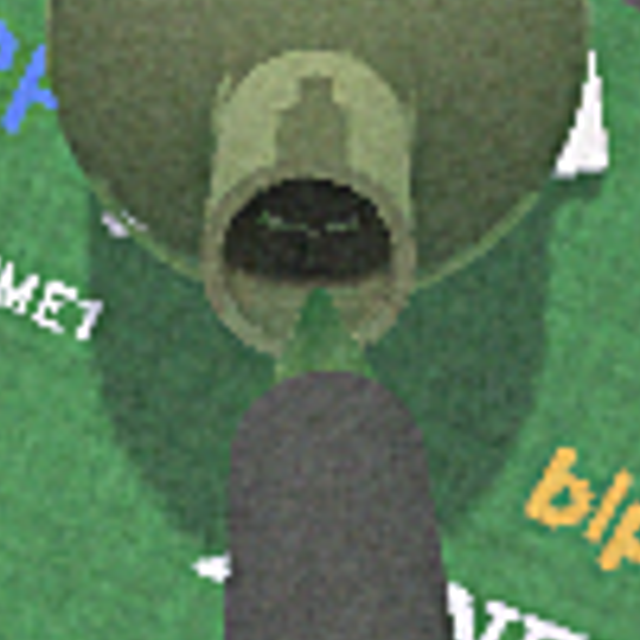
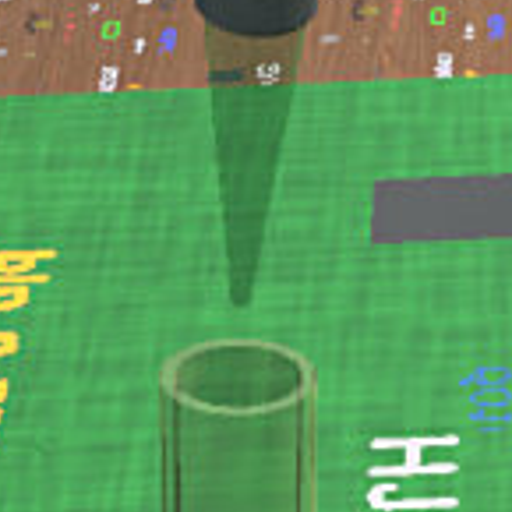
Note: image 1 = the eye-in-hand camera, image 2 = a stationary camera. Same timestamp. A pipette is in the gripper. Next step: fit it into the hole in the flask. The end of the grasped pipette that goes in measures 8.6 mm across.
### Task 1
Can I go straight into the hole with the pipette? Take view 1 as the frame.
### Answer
Yes. It's lined up and straight, so guide it straight in.
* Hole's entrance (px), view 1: [307, 260]
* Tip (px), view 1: [317, 301]
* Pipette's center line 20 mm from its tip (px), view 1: [324, 410]
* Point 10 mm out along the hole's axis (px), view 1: [305, 312]
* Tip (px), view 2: [240, 301]
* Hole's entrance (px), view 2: [238, 375]
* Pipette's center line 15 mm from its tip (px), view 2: [248, 148]
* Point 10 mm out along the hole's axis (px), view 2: [238, 275]
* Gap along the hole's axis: 8 mm
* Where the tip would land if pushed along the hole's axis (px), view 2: [240, 379]
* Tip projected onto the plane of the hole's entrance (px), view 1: [318, 261]
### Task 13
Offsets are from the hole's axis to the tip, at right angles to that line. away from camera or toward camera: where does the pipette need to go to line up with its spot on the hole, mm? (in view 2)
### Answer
away from camera, 1 mm
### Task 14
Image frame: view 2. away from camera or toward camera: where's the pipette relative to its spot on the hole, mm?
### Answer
toward camera, 1 mm
